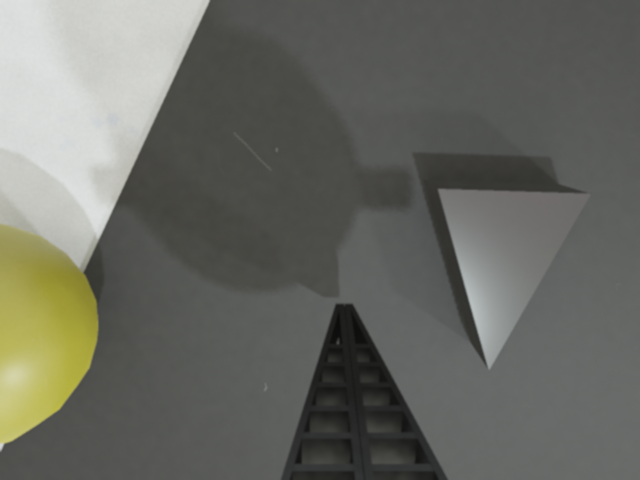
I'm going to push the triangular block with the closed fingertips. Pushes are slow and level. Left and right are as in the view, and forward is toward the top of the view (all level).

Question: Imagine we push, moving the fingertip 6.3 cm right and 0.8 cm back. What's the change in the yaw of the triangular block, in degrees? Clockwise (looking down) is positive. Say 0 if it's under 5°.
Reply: -29
